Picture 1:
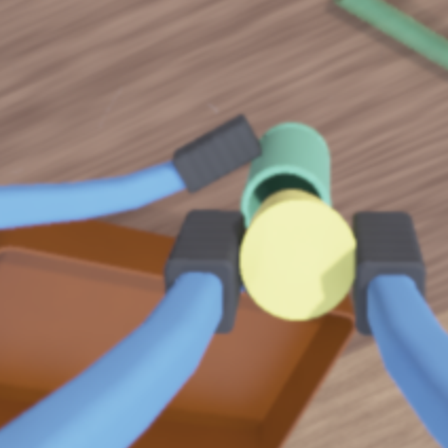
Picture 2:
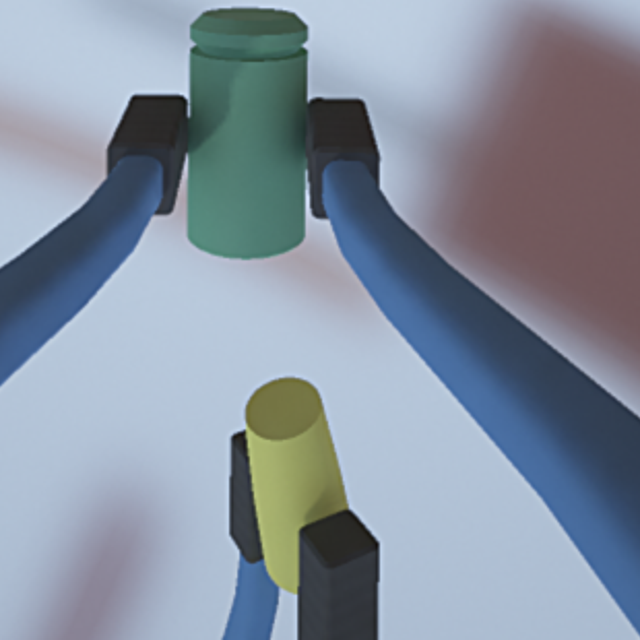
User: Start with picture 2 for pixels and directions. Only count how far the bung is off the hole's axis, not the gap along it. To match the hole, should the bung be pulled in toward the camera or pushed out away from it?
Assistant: Pulled in
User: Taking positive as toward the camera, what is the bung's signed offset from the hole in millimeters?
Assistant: -5.7 mm
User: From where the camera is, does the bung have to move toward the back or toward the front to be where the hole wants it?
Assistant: front
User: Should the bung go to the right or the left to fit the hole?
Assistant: It should go to the left.
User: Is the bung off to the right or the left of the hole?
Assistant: It's off to the right.
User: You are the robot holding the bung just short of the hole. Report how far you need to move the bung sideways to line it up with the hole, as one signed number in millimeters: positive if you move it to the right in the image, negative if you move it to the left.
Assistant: -6.0 mm
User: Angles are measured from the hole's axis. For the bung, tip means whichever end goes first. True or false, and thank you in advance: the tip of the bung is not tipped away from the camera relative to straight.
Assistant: True
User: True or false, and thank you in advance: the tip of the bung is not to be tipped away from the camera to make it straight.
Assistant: False
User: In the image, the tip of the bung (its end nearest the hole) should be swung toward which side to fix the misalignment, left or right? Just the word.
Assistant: right
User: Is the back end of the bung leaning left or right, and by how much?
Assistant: Right, 11°
